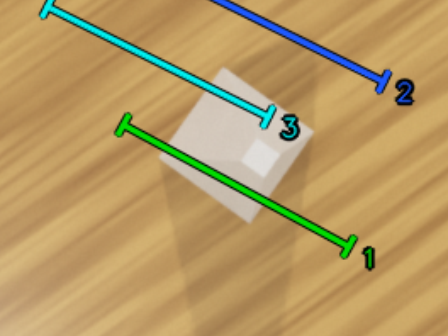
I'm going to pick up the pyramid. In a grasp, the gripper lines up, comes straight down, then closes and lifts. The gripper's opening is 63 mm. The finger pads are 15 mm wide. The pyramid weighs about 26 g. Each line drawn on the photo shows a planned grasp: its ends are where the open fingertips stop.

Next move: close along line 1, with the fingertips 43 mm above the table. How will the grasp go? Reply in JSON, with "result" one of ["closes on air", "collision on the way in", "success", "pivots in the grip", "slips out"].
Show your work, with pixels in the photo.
Open fingertips: [123, 124] and [348, 246]
Way in: clear.
The fingers overlap it by 21 mm from their tips.
Width at the pads: 15 mm
Once gripped, the pads press on it about 15° from head-on.
Weight: about 26 g
Center of mass: [242, 148], 5 mm horizontally from the middle of where it's gripped
The pads can hold that.
Answer: {"result": "success"}
